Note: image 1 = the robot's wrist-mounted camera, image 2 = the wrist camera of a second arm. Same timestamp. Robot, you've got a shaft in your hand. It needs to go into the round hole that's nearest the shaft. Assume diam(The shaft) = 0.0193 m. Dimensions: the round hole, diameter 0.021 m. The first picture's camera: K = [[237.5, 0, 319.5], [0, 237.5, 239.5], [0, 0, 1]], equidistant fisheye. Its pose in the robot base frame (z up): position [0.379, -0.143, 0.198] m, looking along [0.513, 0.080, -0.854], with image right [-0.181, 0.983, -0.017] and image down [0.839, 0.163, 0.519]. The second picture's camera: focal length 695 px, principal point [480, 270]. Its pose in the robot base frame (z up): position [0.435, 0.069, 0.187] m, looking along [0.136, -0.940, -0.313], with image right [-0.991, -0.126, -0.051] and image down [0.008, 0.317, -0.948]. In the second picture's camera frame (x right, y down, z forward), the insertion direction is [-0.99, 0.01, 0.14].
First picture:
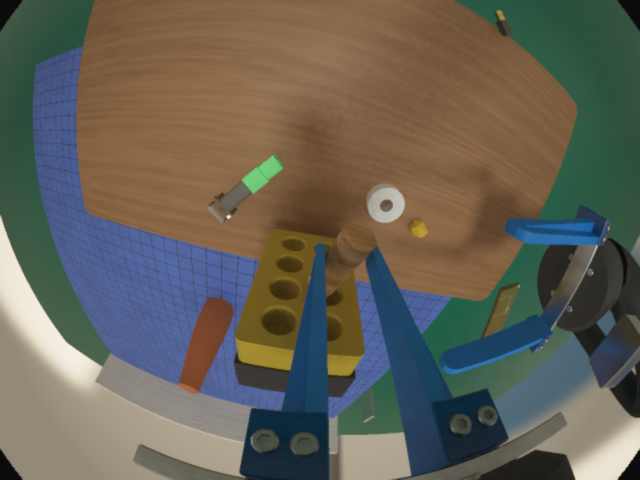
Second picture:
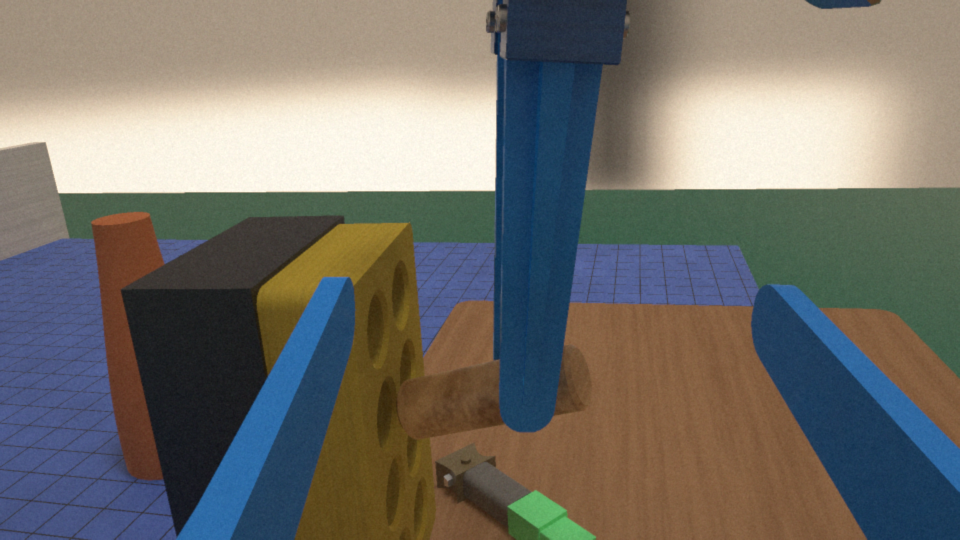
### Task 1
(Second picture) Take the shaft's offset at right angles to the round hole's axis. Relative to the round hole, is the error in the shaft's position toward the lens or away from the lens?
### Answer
Away from the lens
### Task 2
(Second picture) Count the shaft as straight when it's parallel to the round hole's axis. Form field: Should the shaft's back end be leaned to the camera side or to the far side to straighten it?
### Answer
The back end should be leaned 19° to the far side.
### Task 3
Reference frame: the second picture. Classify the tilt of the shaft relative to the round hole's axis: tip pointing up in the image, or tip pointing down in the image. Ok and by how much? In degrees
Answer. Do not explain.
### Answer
Down, 10°
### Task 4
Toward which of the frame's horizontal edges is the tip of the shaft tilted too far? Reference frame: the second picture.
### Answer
Toward the bottom edge
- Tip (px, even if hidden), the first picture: [320, 285]
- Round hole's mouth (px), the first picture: [326, 293]
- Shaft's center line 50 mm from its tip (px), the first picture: [354, 244]
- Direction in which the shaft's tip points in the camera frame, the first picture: [-0.35, 0.58, 0.73]
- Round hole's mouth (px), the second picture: [387, 414]
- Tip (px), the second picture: [410, 409]
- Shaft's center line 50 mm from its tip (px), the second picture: [553, 381]
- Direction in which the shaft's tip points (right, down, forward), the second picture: [-0.88, 0.25, 0.41]
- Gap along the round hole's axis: 0.0062 m
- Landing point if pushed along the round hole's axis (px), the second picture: [392, 409]
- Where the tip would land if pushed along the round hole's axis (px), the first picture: [319, 291]
